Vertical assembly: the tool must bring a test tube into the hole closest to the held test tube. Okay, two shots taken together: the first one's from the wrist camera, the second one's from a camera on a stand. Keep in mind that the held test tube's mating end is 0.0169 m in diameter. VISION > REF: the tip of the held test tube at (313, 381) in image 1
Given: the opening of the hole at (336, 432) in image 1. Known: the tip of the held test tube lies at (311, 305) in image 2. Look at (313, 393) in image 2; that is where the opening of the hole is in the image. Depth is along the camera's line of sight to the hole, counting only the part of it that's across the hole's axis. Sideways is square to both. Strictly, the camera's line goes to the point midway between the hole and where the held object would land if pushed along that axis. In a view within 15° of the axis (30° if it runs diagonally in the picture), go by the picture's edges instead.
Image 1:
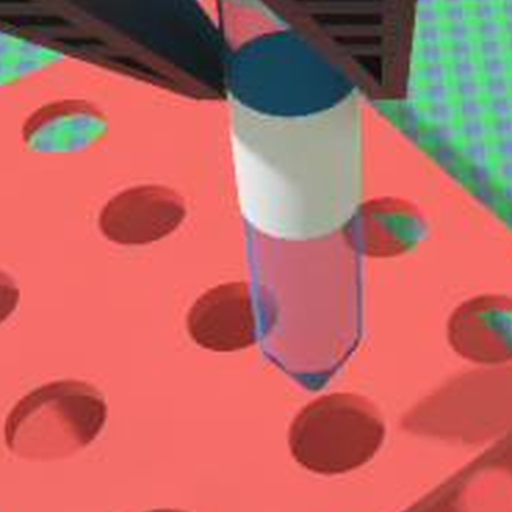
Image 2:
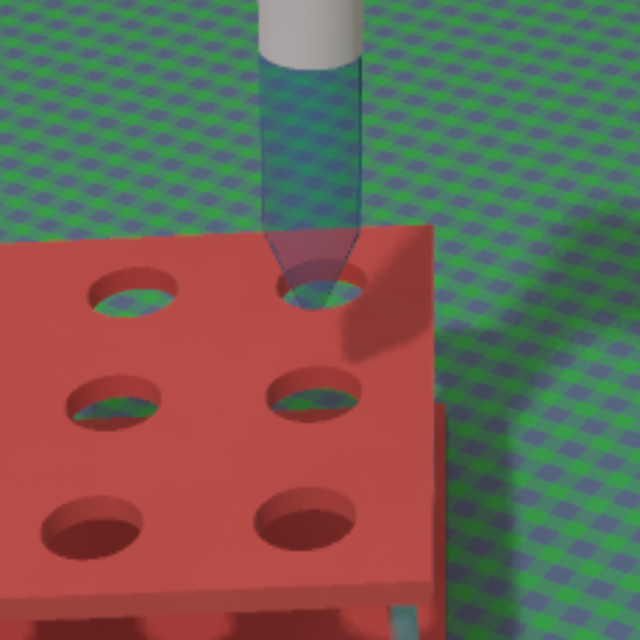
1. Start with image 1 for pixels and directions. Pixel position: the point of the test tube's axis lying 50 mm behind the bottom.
(300, 188)
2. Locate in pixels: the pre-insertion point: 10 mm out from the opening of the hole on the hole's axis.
(330, 401)
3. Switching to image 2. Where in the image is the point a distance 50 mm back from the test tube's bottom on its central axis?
(310, 39)
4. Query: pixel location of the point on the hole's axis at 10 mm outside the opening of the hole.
(309, 348)
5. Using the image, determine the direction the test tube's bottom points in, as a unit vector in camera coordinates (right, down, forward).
[-0.03, 0.80, 0.60]
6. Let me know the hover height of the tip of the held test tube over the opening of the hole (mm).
20.9 mm
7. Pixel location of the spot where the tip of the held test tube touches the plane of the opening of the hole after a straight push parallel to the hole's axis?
(322, 402)
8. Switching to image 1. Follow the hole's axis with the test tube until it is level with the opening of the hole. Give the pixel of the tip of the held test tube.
(328, 446)
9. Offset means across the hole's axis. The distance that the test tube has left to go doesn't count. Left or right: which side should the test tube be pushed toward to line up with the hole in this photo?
right
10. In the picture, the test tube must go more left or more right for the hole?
More right
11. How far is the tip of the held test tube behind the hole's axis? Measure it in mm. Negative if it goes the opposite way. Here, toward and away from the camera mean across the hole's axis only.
-2.6
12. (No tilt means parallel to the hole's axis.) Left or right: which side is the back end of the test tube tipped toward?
Right
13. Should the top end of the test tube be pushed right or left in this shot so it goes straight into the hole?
Left.
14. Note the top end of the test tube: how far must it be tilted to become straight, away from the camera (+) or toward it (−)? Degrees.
3°
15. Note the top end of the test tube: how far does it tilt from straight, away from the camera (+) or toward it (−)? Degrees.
-3°
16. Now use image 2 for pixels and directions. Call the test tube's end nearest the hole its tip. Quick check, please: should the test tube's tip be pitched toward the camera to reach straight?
No
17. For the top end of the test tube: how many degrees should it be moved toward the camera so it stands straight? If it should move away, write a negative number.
+3°
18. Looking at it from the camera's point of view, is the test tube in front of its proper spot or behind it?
front
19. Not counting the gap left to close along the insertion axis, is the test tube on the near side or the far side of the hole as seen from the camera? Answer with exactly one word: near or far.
near
